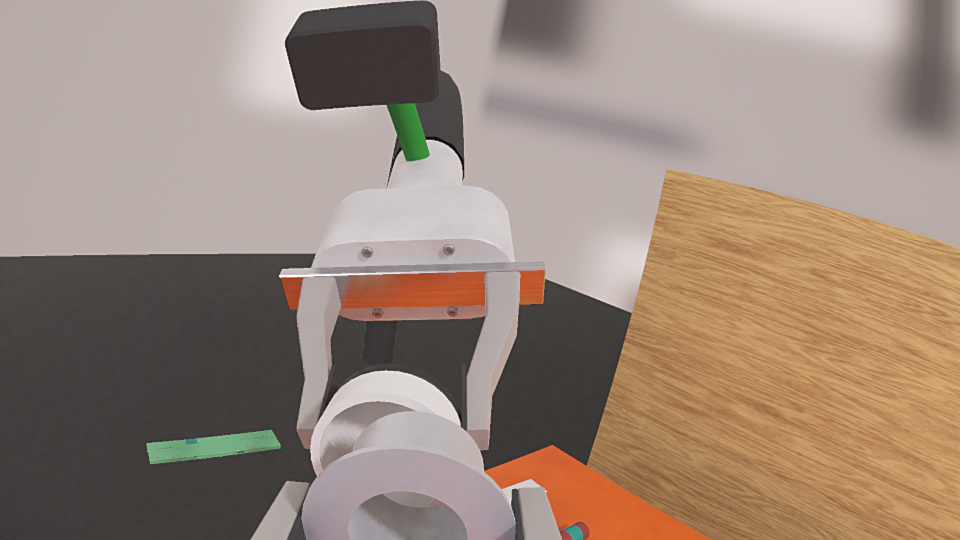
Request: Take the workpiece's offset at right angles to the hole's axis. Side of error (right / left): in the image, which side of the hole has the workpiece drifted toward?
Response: Right
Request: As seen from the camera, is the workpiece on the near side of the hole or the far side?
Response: near
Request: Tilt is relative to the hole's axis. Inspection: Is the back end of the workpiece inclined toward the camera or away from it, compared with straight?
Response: The back end is inclined 1.9° away from the camera.
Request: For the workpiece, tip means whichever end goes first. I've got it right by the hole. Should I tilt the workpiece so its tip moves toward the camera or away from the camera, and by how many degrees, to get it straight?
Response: Tip away from the camera, 1.9°
